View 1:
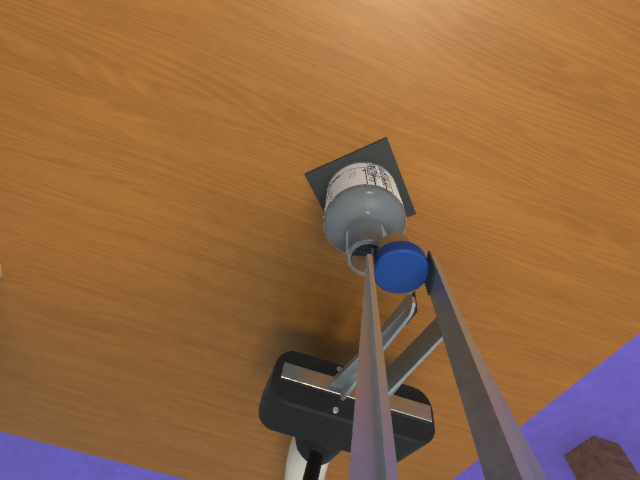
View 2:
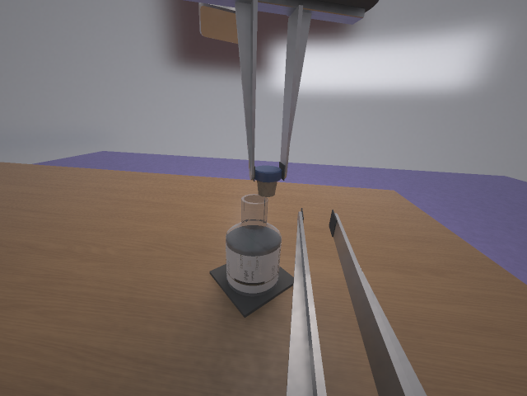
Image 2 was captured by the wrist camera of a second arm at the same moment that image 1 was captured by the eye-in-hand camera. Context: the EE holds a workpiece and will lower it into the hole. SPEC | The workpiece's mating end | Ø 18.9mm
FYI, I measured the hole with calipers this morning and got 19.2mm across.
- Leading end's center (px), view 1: [394, 245]
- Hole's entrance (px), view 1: [368, 258]
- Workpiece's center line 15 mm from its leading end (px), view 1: [398, 261]
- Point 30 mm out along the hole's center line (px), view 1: [371, 294]
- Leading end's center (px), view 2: [266, 193]
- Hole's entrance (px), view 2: [254, 198]
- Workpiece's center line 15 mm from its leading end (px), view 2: [267, 179]
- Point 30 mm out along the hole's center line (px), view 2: [255, 165]
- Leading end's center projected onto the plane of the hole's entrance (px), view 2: [266, 194]
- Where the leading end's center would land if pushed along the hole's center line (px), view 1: [394, 245]
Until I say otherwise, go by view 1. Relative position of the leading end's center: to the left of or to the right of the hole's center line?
Right
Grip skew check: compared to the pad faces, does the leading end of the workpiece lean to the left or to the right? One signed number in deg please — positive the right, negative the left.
0
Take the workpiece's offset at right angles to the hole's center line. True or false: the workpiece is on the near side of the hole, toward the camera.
True
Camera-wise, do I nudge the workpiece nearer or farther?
farther
